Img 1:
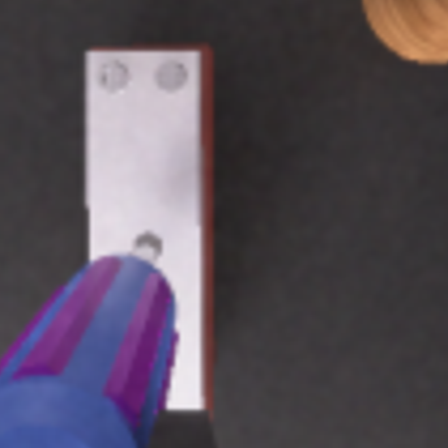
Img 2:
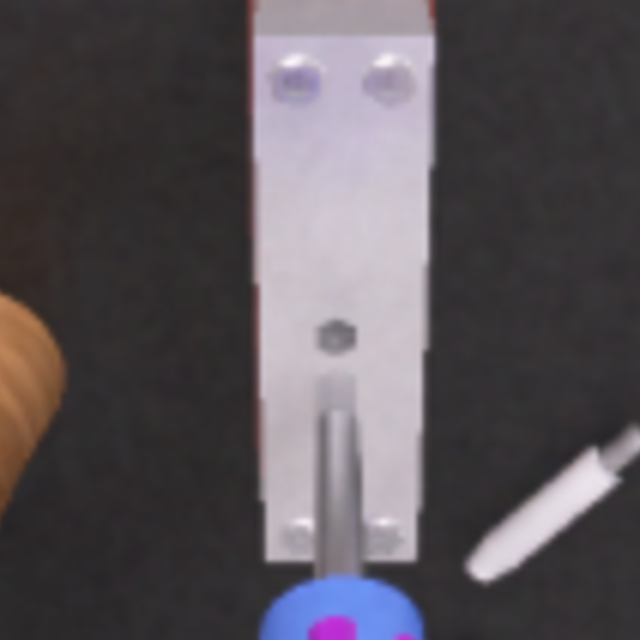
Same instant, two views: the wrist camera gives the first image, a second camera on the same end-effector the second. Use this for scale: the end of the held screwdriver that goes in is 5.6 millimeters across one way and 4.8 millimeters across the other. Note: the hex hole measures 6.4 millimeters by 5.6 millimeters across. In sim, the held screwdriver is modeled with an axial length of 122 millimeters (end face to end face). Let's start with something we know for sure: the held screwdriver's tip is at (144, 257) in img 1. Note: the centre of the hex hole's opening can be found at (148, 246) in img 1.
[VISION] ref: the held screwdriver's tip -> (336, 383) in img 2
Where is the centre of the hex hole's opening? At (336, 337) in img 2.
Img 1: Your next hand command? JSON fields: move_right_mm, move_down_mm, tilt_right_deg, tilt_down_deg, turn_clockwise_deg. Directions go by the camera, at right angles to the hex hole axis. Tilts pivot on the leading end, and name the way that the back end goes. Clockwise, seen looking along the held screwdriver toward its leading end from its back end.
{"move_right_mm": -0.1, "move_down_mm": -0.3, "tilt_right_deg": 0, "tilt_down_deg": 0, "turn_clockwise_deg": 0}
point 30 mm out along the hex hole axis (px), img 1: (136, 272)
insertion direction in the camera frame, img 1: [0.01, -0.03, 1.00]
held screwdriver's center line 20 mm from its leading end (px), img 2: (338, 475)
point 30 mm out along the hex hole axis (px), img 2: (339, 468)
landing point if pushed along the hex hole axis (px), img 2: (335, 335)
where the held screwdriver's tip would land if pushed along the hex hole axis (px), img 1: (148, 248)
